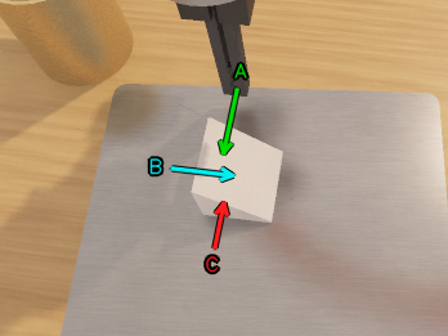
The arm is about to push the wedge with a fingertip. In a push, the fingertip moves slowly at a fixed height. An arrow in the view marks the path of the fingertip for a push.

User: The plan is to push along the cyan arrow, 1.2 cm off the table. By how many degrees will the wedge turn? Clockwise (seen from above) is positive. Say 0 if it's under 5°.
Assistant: 0
